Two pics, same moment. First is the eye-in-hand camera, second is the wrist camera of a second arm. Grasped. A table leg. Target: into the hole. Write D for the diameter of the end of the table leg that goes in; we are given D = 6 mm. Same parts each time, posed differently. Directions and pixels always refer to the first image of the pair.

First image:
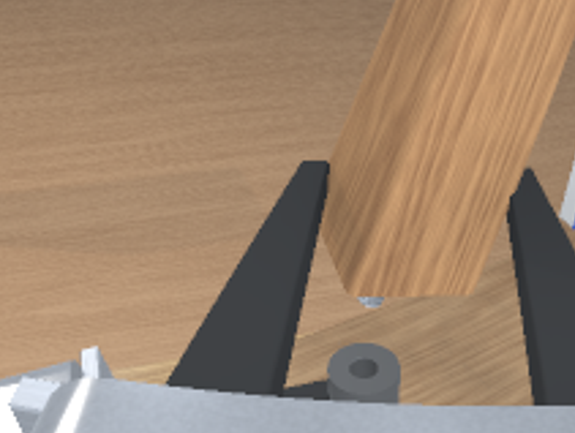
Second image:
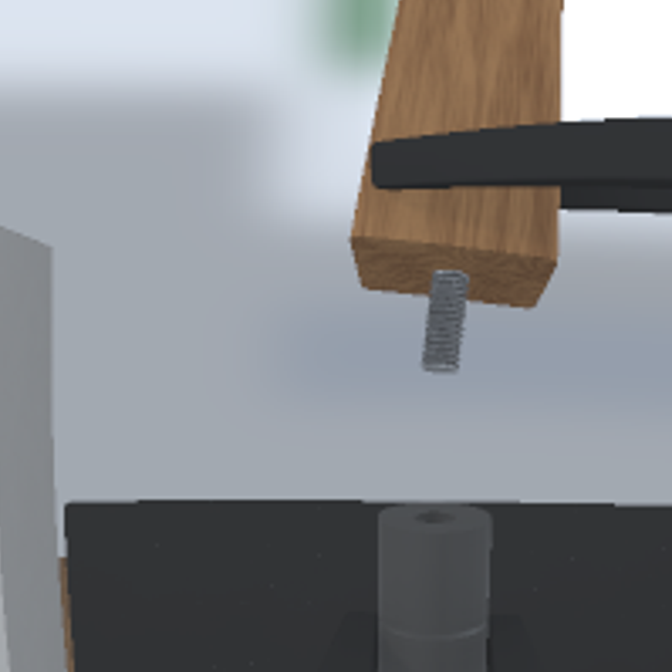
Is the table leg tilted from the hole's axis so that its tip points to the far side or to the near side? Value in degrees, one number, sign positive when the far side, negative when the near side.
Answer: +1
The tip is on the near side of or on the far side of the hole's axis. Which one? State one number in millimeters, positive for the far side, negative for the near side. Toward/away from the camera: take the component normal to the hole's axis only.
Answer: -0.1
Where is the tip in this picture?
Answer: [369, 299]
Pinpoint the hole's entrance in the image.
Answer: [363, 367]

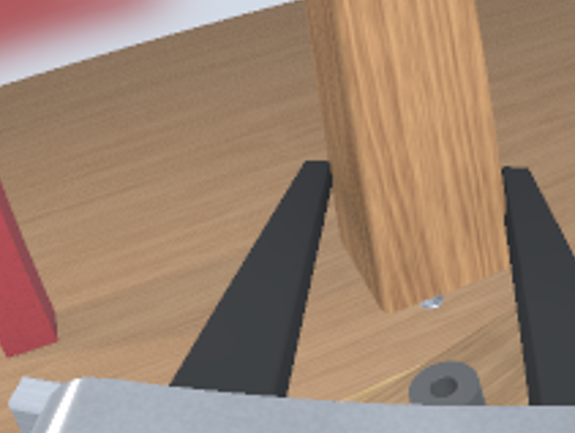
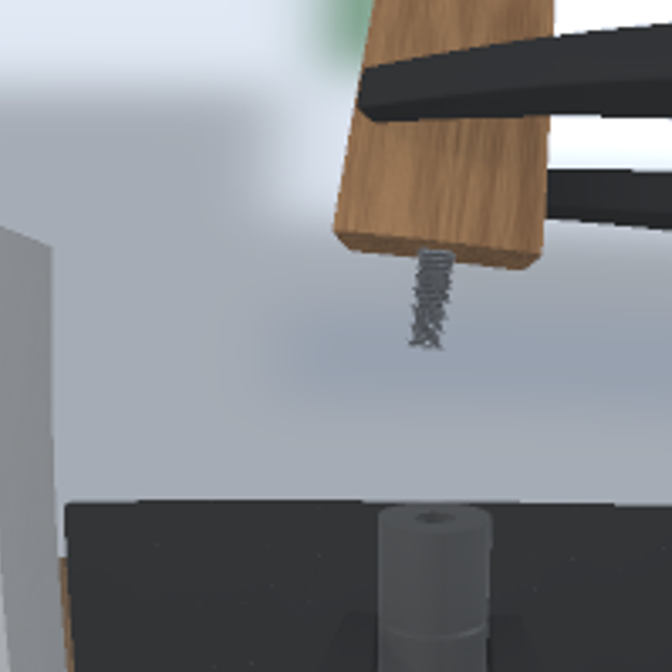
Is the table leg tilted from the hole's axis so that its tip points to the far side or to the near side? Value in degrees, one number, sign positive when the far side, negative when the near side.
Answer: +5
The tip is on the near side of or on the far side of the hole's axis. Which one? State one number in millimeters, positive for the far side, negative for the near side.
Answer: +2.4
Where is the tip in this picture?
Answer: [430, 300]
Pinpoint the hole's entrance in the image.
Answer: [443, 386]

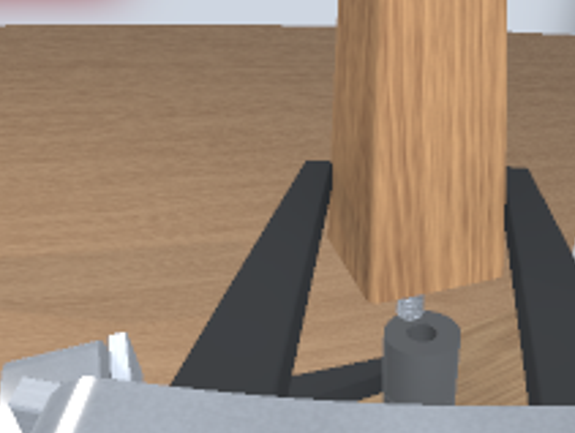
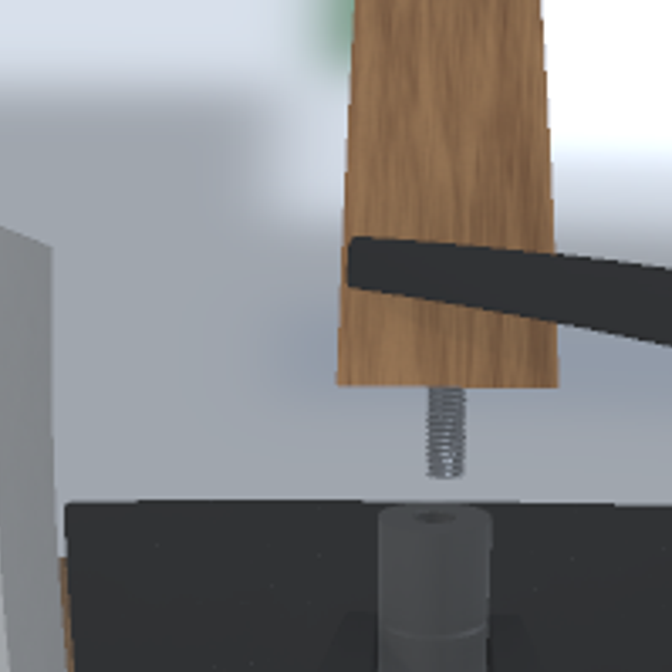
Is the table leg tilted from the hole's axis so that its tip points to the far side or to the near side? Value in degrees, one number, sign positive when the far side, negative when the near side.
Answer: 0
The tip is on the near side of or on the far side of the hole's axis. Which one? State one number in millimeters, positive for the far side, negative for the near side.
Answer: -3.1
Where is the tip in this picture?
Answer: [410, 312]
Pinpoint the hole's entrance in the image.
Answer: [422, 332]

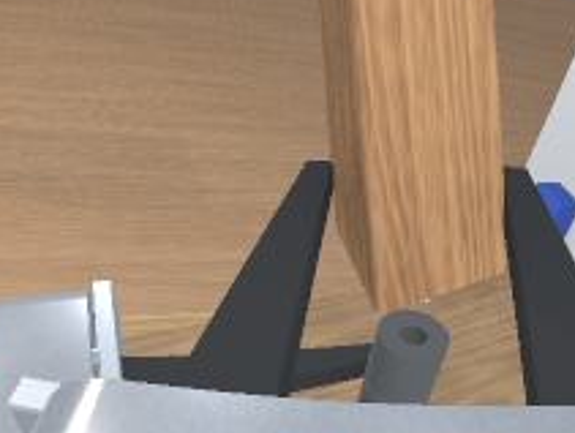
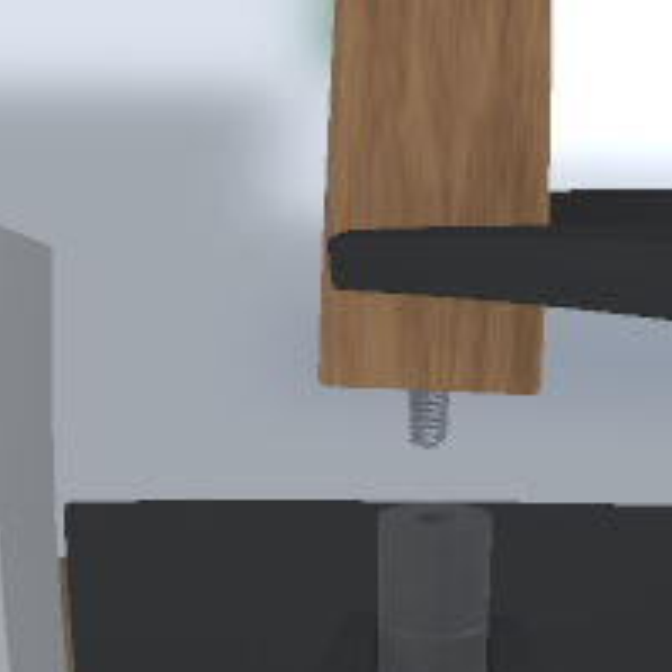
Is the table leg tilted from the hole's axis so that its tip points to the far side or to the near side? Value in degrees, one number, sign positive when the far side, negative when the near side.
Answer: +12
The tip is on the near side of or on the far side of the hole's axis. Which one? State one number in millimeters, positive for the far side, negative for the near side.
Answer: +0.8
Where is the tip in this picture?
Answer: [421, 293]
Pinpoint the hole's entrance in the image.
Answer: [413, 334]
